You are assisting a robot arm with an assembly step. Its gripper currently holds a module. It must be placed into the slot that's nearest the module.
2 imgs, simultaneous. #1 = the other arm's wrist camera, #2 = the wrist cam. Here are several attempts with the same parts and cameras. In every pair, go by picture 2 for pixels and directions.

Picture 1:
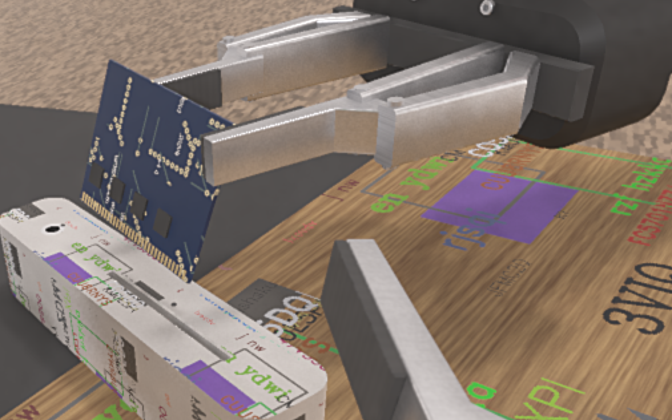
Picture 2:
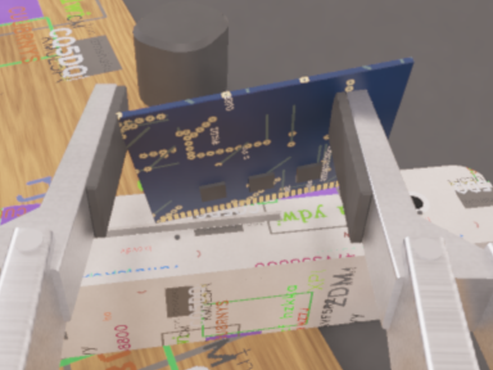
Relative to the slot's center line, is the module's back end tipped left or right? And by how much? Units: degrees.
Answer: Left, 4°

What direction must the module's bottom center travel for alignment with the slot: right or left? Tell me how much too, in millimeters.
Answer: Left, 28 mm

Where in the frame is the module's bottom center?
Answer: [265, 199]

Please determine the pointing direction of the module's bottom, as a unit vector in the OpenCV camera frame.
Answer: [0.06, 0.55, 0.83]

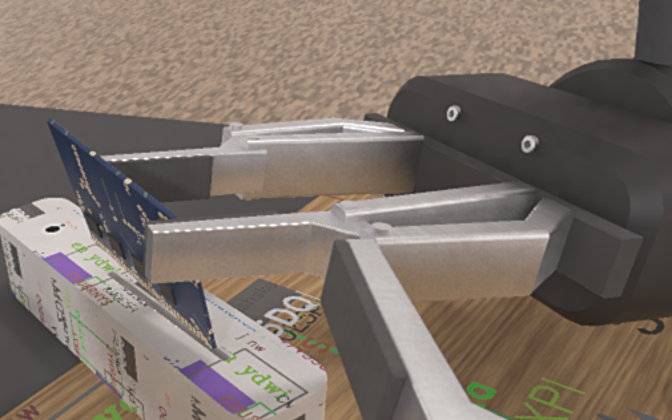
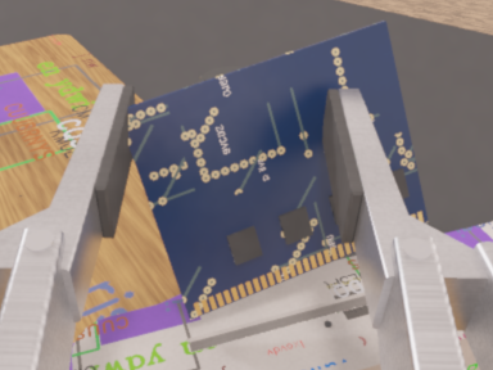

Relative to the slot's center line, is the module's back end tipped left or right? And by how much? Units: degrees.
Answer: Left, 17°

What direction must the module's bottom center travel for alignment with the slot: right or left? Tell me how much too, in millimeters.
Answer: Right, 2 mm

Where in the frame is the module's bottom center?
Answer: [312, 268]

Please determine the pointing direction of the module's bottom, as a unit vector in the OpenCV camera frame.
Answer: [0.28, 0.92, 0.26]

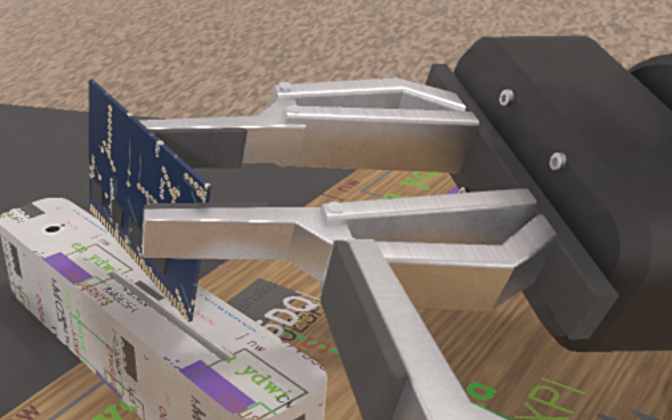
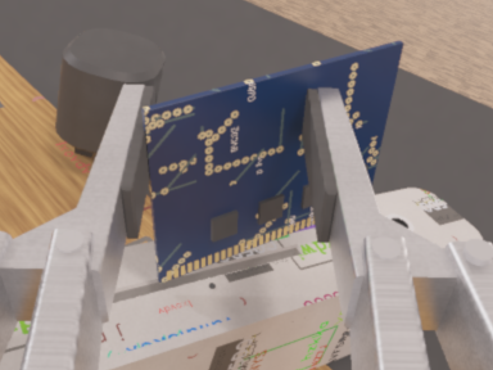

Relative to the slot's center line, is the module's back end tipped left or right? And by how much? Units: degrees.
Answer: Left, 11°

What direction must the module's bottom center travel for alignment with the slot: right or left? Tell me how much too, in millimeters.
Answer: Left, 15 mm

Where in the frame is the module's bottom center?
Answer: [270, 239]

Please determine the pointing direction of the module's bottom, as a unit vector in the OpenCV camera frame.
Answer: [-0.01, 0.80, 0.60]

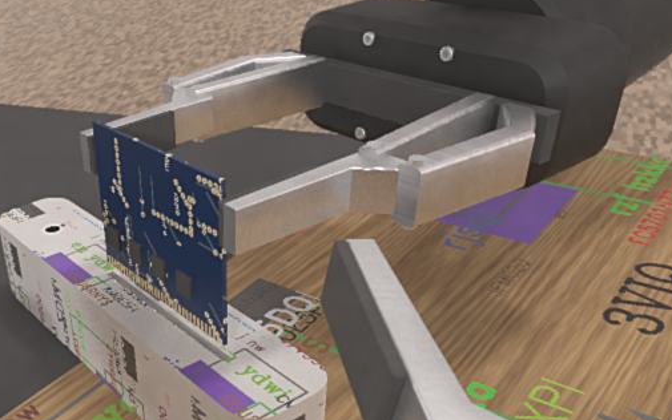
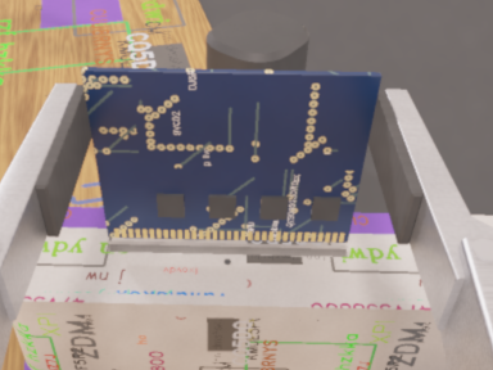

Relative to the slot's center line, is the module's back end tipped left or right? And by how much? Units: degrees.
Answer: 0°

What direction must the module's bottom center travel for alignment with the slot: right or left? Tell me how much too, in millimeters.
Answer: 0 mm

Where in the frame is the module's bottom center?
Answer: [227, 238]

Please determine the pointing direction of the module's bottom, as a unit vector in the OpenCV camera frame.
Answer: [-0.01, 0.80, 0.60]

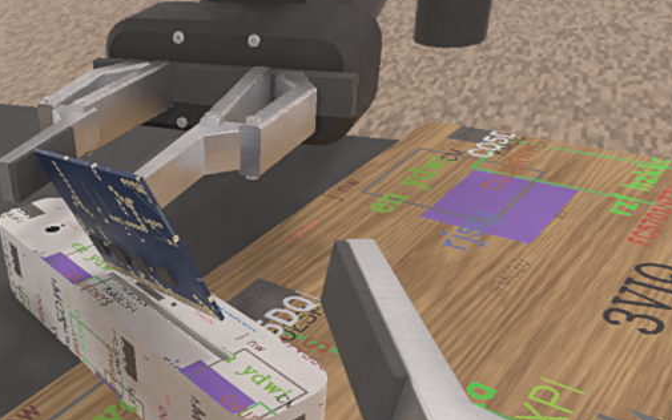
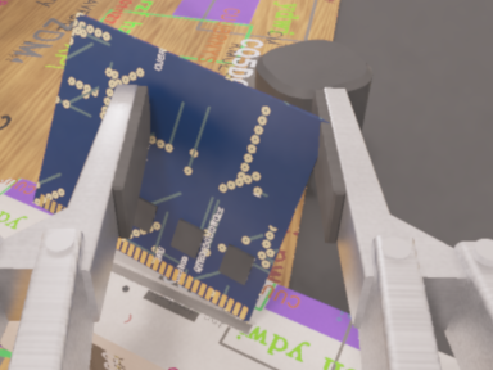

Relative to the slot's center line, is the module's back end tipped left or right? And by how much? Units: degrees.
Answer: Right, 21°

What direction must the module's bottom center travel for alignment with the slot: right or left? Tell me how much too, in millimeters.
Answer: 0 mm

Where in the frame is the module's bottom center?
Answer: [135, 258]

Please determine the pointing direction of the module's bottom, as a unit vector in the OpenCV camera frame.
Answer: [-0.31, 0.89, 0.34]

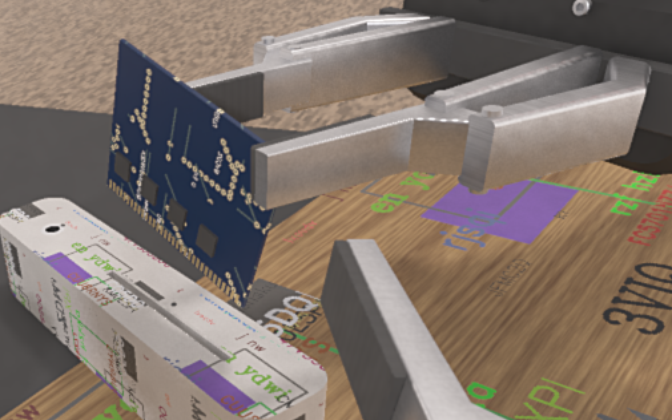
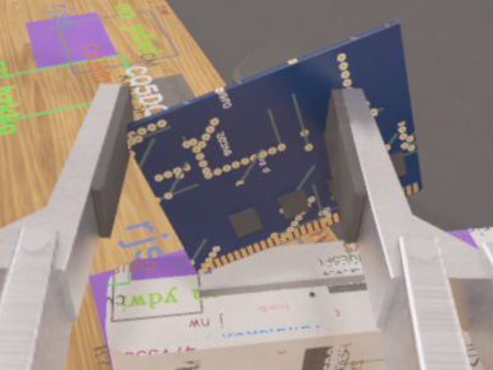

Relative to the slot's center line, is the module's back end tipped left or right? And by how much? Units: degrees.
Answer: Left, 17°

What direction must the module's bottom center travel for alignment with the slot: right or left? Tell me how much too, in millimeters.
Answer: Right, 2 mm

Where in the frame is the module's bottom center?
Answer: [309, 231]

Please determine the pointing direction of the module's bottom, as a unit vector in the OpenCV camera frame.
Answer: [0.30, 0.74, 0.60]
